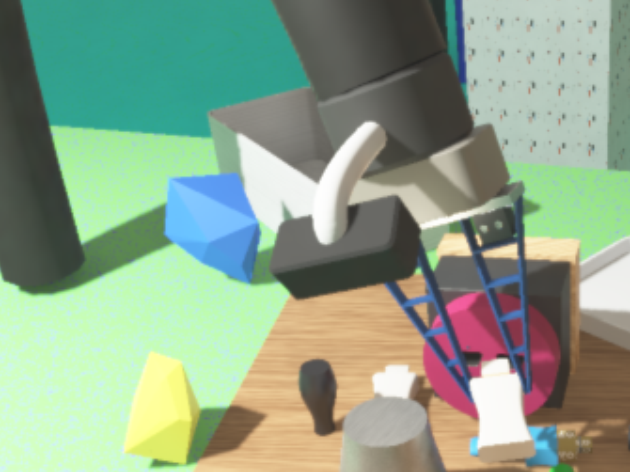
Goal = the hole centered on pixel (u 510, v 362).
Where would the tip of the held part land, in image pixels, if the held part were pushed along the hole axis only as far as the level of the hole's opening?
(504, 336)

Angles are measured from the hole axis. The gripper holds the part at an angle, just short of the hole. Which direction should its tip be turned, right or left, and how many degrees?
Right, 20 degrees

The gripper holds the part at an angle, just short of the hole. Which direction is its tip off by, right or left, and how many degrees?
Left, 20 degrees

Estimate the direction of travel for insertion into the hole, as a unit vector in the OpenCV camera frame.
[0.25, -0.51, 0.82]

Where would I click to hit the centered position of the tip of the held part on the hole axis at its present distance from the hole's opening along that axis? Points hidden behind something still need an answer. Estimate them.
(501, 390)

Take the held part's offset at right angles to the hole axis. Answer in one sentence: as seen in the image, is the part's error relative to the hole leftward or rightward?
Its error is leftward.

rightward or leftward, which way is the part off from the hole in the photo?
leftward

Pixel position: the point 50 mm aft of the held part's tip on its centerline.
(504, 438)

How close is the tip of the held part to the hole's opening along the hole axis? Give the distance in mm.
28.8 mm

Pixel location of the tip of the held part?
(495, 364)

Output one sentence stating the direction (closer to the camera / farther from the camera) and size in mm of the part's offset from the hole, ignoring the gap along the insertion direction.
The part is 15.2 mm closer to the camera.

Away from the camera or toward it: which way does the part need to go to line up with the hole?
away

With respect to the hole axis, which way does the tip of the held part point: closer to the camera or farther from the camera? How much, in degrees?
Closer, 11°

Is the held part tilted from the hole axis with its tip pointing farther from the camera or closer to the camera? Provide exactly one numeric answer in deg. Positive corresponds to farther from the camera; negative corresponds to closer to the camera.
-11
